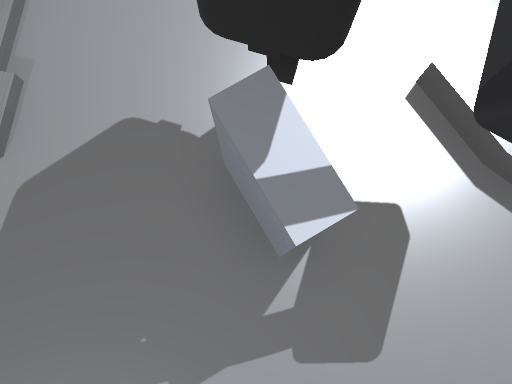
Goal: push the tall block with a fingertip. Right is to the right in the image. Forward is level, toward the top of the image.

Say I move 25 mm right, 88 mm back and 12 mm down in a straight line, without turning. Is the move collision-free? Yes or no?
No
